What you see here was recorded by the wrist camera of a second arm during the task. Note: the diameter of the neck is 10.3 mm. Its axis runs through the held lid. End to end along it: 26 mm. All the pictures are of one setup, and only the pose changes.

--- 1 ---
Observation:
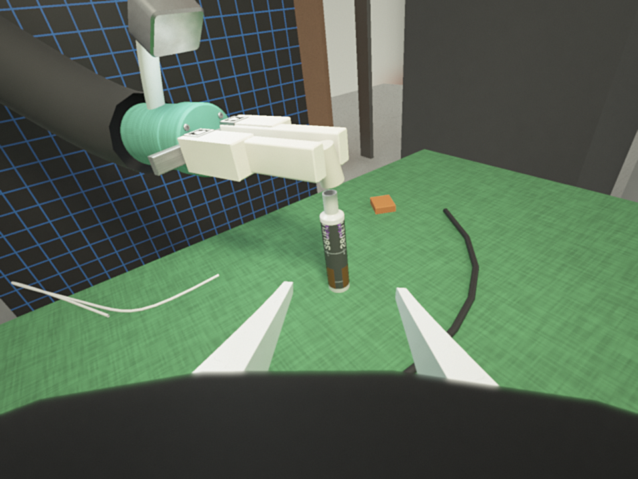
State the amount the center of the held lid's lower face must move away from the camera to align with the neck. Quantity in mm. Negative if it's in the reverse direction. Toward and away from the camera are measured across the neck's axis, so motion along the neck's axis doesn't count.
4
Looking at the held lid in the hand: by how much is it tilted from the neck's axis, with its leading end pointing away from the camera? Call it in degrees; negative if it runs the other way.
3
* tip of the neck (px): (329, 192)
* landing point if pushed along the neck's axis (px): (333, 195)

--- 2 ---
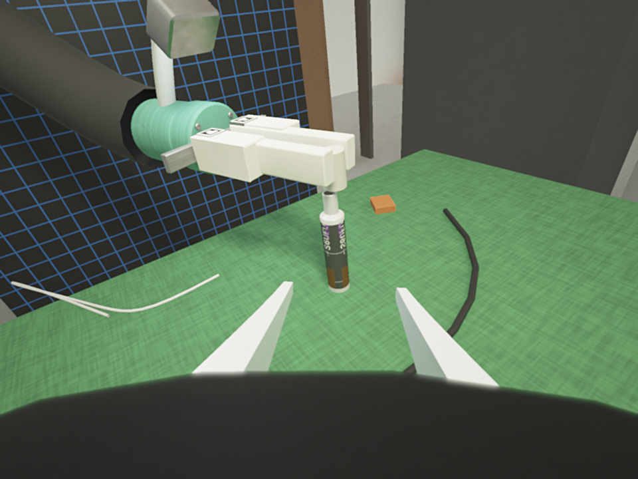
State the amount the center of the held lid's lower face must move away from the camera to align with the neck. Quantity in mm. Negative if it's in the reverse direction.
-2
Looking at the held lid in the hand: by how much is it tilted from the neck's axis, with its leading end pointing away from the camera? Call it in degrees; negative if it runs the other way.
1
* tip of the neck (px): (329, 192)
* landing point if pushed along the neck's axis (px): (335, 191)
